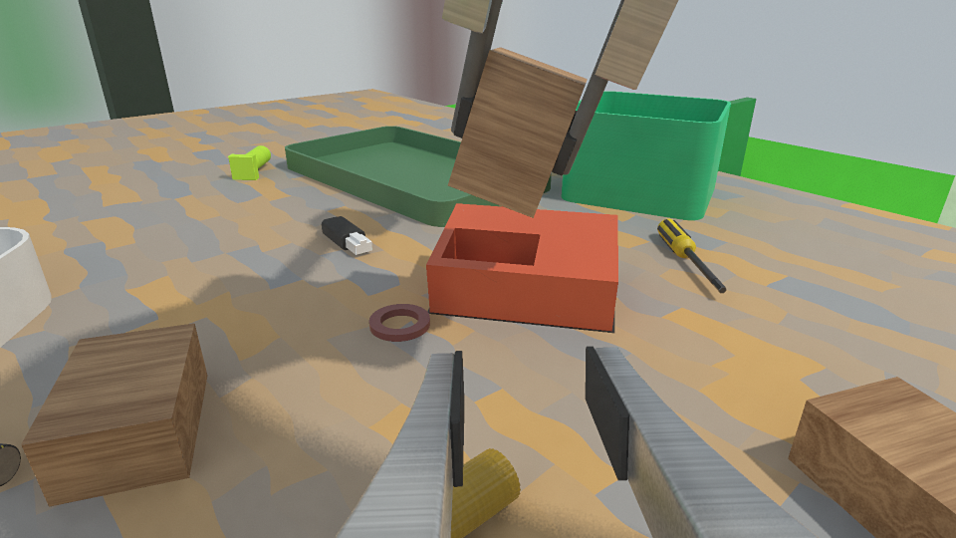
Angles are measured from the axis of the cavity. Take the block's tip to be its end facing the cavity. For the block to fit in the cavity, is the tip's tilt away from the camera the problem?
No
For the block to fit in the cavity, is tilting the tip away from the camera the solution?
Yes
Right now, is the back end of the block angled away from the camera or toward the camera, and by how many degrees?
Away from the camera, 6 degrees
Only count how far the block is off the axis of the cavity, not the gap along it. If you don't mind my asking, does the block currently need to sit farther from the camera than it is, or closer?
farther
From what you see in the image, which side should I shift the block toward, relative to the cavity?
The left
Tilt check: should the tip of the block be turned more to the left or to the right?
right
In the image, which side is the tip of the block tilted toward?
Left
